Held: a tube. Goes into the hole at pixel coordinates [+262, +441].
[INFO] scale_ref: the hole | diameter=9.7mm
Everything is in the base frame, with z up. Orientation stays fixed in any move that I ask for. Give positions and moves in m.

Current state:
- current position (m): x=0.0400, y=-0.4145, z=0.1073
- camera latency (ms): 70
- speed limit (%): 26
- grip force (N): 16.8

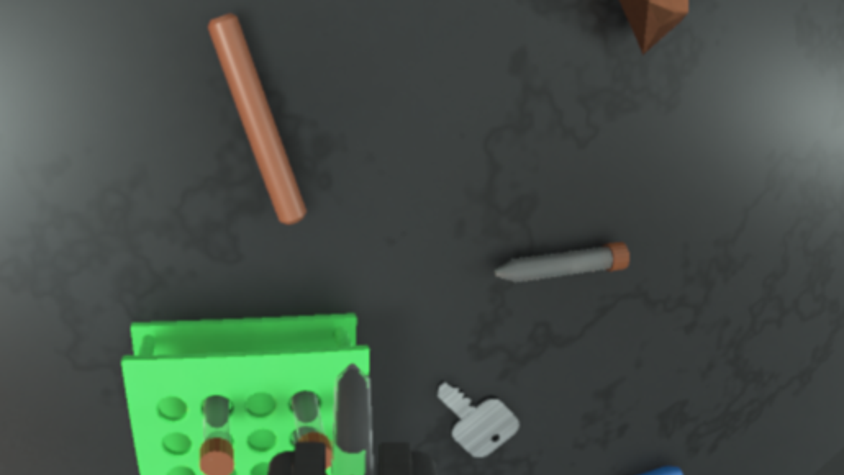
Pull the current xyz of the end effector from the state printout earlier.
x=0.0400, y=-0.4145, z=0.1073
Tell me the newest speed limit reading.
26%
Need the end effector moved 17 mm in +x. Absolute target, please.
x=0.0570, y=-0.4145, z=0.1073
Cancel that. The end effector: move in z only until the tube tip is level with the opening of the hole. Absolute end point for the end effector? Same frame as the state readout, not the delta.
x=0.0400, y=-0.4145, z=0.0661
